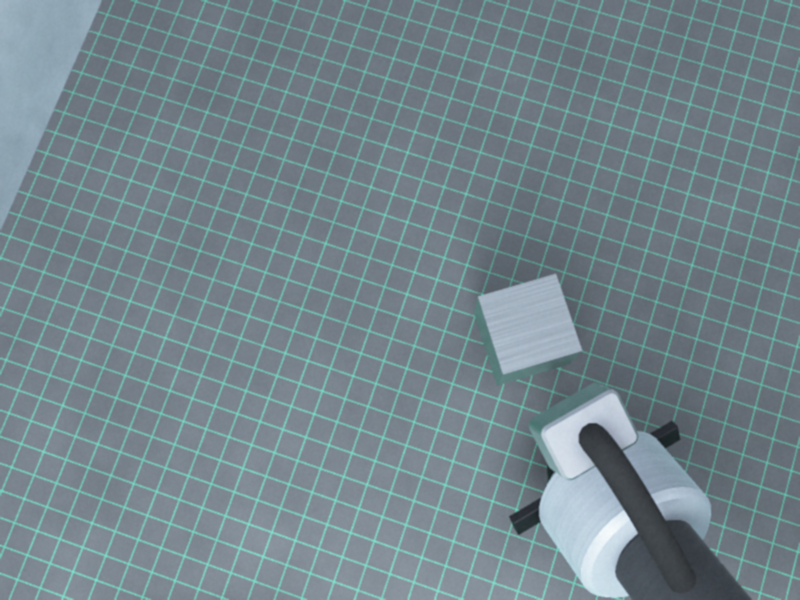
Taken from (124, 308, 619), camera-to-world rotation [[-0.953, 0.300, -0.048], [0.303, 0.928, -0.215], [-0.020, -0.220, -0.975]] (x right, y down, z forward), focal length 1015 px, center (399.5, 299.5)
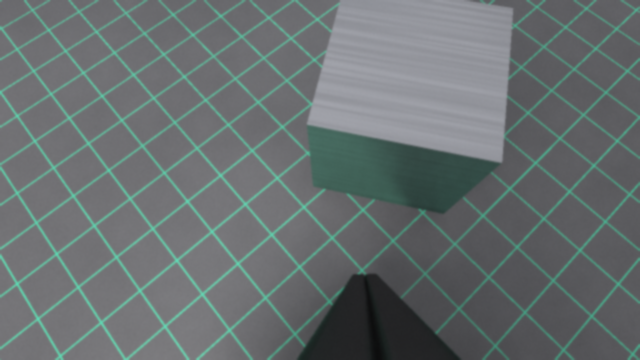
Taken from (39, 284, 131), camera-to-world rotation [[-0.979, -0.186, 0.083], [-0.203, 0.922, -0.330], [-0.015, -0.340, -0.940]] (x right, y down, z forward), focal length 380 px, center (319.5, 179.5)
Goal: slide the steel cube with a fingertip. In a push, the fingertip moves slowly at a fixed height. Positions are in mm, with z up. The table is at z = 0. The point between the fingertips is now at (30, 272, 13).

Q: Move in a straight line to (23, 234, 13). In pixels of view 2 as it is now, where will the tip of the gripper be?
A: (404, 171)

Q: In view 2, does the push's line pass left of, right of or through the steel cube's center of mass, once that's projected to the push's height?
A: Right of it

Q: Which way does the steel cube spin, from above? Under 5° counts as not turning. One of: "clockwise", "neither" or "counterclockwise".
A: counterclockwise

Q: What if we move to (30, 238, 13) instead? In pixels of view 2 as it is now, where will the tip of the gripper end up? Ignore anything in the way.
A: (381, 176)

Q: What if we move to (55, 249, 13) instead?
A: (299, 193)
